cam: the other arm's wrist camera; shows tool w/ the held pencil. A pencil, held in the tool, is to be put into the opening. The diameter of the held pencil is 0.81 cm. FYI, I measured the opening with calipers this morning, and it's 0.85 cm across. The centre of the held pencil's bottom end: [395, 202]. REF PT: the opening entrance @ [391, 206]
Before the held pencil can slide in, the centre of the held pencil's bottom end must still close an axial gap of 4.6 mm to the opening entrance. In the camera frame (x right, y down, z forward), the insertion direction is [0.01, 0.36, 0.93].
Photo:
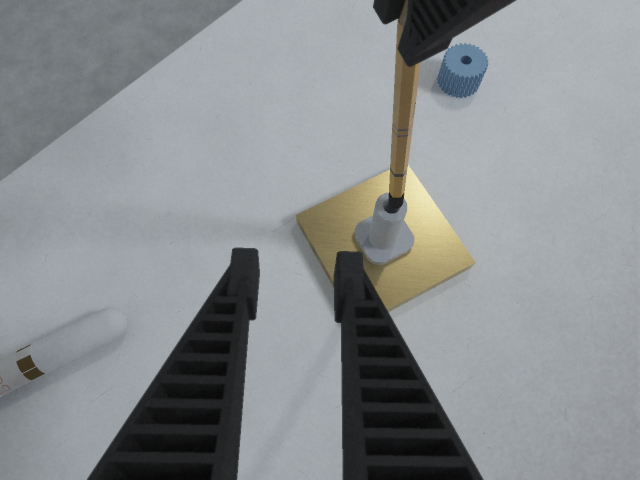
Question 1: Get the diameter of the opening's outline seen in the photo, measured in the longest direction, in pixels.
15
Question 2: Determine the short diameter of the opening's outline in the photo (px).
14
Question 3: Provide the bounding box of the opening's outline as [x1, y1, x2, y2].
[383, 199, 399, 213]
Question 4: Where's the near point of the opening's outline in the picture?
[389, 212]
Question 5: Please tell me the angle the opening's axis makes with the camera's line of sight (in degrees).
28
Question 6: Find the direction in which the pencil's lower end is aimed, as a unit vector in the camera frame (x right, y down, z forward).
[0.12, 0.29, 0.95]
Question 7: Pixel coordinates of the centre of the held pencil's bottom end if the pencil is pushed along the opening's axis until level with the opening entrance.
[394, 206]
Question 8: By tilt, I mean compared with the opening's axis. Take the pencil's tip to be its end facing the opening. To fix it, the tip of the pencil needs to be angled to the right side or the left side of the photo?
It needs to be angled to the left side.
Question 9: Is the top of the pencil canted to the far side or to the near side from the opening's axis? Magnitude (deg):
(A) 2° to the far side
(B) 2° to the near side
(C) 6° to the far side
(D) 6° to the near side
D
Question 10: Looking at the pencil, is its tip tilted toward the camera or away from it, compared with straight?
away
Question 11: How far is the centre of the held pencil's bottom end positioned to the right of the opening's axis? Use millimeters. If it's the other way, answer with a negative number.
2
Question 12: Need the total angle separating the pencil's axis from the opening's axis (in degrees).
7
